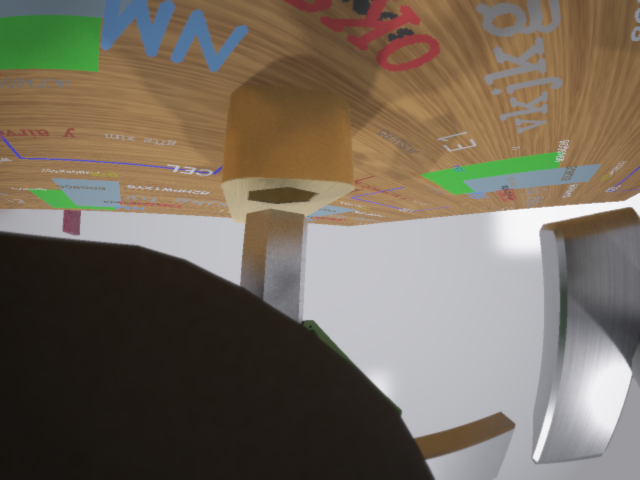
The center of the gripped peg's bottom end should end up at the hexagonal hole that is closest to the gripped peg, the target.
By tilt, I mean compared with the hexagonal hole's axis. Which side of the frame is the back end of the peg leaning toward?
Left
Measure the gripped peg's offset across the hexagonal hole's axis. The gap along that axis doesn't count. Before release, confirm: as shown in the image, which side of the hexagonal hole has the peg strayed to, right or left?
Left
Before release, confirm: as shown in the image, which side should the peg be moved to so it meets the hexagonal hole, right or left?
Right
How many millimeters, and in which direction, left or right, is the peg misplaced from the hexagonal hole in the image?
1.7 mm, left
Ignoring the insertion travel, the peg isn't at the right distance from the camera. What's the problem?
It's too far from the camera.
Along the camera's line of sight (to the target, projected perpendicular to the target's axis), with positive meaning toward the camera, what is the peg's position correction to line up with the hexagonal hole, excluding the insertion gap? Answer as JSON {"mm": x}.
{"mm": 12.0}
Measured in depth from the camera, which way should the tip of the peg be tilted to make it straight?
Toward the camera
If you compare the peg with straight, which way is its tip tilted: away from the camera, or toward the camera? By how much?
Away from the camera, 7 degrees
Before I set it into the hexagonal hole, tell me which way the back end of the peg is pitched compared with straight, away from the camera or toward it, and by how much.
Toward the camera by 7°
